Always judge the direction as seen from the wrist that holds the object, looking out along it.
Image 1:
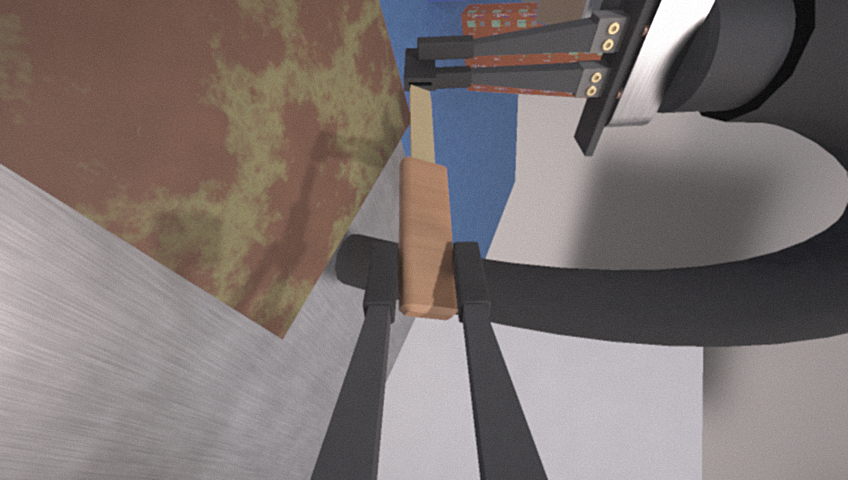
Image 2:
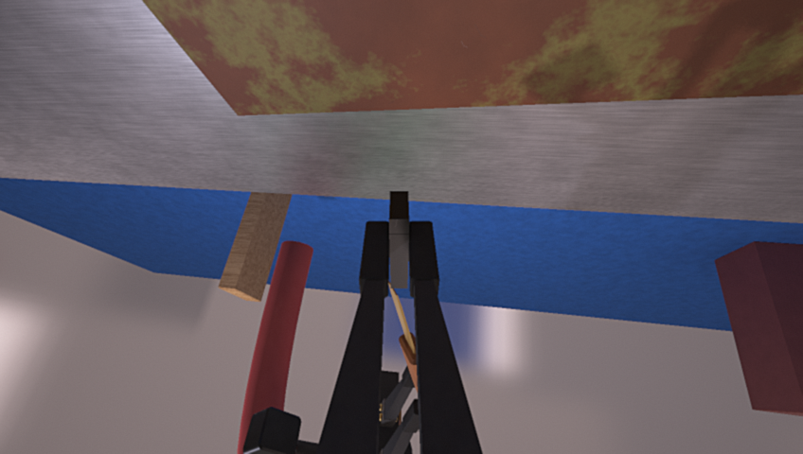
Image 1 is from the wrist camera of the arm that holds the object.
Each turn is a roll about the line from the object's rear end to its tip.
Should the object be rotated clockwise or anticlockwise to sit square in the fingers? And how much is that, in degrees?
24° anticlockwise

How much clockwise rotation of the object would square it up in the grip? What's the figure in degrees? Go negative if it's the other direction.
-24

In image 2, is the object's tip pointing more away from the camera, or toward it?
Toward
